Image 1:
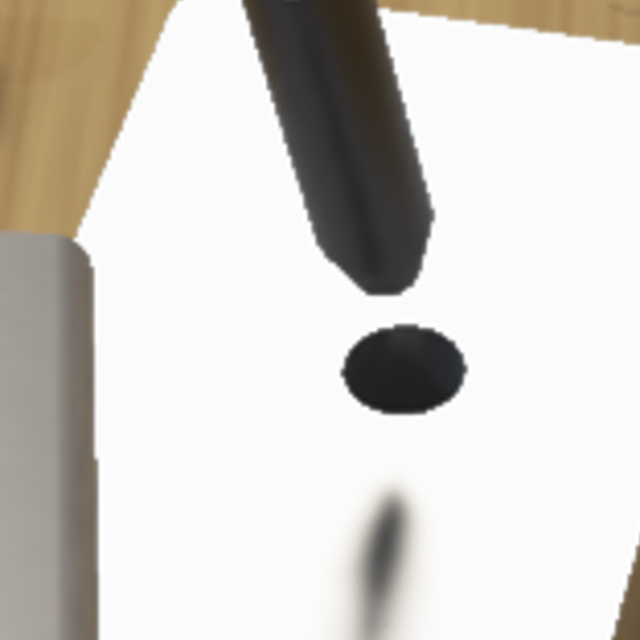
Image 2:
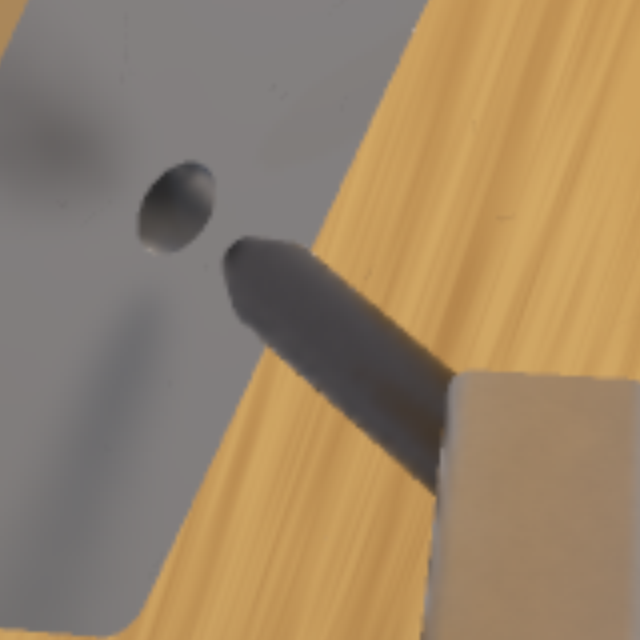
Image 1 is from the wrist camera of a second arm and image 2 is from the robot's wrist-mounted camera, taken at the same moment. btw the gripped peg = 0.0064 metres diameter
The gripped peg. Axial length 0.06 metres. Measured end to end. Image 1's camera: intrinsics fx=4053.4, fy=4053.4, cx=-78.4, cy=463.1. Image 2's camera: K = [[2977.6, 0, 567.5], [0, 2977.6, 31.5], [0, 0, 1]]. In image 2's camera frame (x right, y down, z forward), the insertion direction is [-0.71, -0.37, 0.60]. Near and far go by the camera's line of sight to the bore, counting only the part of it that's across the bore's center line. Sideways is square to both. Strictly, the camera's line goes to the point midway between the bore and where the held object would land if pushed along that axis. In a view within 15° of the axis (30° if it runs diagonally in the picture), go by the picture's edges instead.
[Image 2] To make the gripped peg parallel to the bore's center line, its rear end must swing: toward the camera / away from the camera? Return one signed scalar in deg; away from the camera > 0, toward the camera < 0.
8
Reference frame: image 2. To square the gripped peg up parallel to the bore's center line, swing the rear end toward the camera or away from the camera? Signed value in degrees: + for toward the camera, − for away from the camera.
-8
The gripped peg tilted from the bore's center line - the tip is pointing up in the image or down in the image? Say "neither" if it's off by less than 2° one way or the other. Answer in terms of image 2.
Up
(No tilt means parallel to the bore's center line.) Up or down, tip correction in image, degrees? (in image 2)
Down 6°
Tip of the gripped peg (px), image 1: [388, 272]
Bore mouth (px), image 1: [404, 369]
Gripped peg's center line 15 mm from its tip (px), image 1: [330, 75]
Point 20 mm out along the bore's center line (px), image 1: [394, 104]
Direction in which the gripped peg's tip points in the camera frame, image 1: [0.28, 0.62, 0.73]
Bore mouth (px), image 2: [177, 208]
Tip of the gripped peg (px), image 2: [245, 260]
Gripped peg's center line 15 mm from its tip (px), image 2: [368, 367]
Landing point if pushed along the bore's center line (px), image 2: [169, 212]
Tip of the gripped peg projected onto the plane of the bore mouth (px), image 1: [392, 373]
